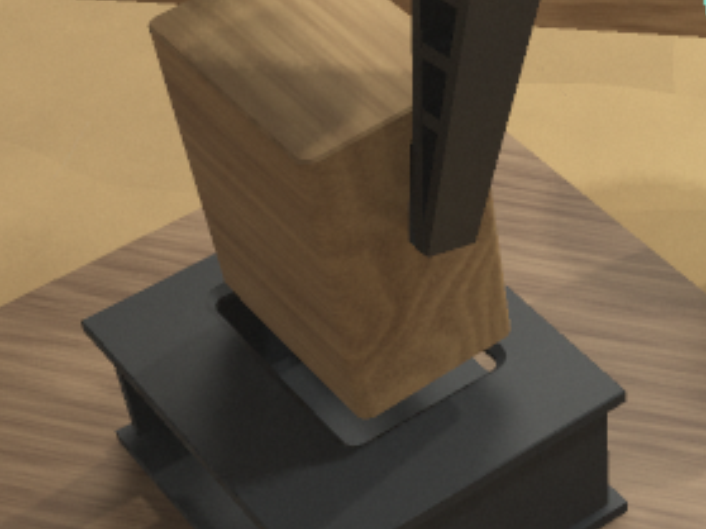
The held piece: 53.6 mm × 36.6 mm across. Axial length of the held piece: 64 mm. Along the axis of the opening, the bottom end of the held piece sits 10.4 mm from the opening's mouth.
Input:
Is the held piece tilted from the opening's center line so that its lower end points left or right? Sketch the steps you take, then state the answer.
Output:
Lower end at [365, 305]
50 mm back along its center line: [321, 108]
If it were straight, that would be at [333, 103]
The difference has a component of 12.6 px left
At about 5.55 px/mm, that's 12.6 / 5.55 = 2.3 mm
Its back end leans asin(2.3 / 50) = 3° that way, so its lower end points right
So: right

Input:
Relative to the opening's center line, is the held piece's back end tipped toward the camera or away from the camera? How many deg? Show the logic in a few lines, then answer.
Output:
If it were straight, the held piece would be seen about 47° from end-on
It's seen about 46° from end-on
Its back end leans 47 - 46 = 1° toward the camera, so its lower end points away from the camera
So: toward, 1°

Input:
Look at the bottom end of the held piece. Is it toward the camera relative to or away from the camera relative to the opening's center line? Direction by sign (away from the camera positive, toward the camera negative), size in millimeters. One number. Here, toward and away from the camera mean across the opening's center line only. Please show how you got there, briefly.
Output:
Lower end at [365, 305], opening at [352, 327]
Gap along the axis ≈ 10.4 mm
Pushed straight in, it lands at [370, 342]
Its miss has a component of 17.3 px toward the camera
Scale that way ≈ 3.37 px/mm
Offset = 17.3 / 3.37 = 5.1 mm
So: -5.1

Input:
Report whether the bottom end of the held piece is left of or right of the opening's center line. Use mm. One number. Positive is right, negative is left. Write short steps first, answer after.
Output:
Lower end at [365, 305], opening at [352, 327]
Gap along the axis ≈ 10.4 mm
Pushed straight in, it lands at [370, 342]
Its miss has a component of 15.5 px right
Scale that way ≈ 4.85 px/mm
Offset = 15.5 / 4.85 = 3.2 mm
So: 3.2

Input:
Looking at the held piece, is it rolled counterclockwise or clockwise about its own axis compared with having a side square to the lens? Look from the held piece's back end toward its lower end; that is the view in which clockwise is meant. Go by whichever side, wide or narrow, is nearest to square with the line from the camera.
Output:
counterclockwise

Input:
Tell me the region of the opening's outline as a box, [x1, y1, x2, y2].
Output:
[208, 222, 502, 444]

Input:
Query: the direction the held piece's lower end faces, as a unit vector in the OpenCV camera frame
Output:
[0.08, 0.62, 0.78]

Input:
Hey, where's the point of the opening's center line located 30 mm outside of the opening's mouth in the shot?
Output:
[334, 216]

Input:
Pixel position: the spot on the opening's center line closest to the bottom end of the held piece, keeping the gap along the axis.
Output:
[346, 290]
